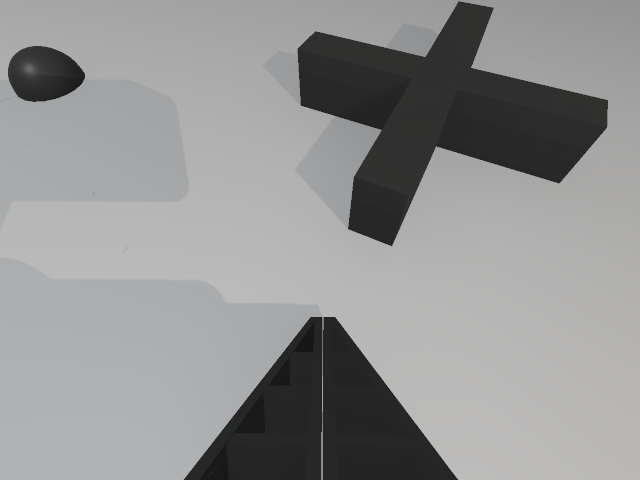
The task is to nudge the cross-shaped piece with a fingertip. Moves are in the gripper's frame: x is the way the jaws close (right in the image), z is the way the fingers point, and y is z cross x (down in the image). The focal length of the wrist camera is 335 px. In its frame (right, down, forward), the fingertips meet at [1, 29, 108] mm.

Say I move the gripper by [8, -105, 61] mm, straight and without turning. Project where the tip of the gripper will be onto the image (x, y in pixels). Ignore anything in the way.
[343, 31]

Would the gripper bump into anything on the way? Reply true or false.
true

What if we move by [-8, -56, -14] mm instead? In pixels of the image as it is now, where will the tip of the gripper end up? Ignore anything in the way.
[291, 149]
